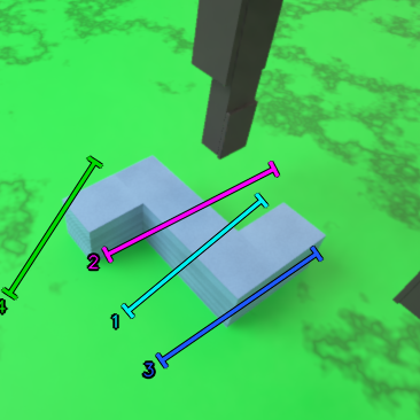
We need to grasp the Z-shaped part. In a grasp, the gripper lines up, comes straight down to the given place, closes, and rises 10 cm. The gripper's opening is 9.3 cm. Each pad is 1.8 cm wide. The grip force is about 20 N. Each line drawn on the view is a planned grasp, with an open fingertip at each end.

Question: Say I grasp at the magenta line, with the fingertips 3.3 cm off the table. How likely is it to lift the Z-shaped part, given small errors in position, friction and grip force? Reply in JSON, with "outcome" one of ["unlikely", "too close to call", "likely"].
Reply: {"outcome": "unlikely"}
